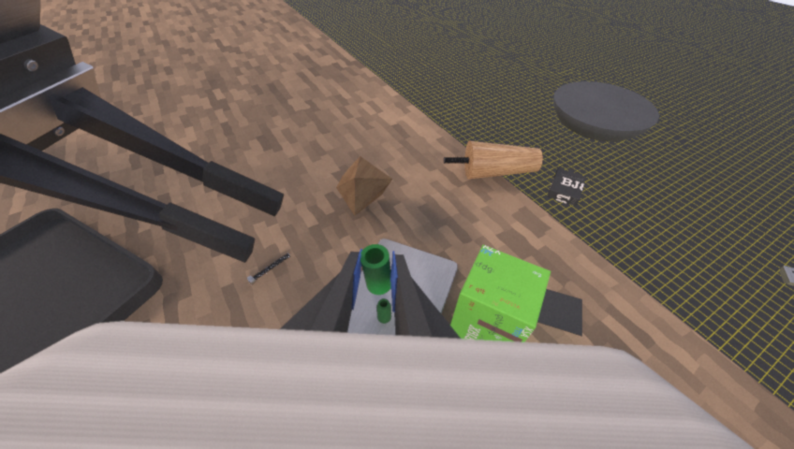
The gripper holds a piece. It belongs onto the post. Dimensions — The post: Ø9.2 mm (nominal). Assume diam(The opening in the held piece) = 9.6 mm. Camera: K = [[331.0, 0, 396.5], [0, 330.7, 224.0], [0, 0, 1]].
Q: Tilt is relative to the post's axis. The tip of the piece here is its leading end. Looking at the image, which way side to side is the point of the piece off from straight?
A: Right

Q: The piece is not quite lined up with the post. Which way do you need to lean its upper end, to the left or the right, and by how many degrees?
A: To the right, 3°

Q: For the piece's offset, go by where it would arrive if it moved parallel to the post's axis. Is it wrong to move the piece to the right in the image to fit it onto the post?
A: No

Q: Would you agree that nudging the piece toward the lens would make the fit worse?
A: No

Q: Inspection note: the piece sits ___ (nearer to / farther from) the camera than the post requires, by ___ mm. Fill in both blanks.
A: Farther from, 2 mm

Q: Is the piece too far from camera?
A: Yes
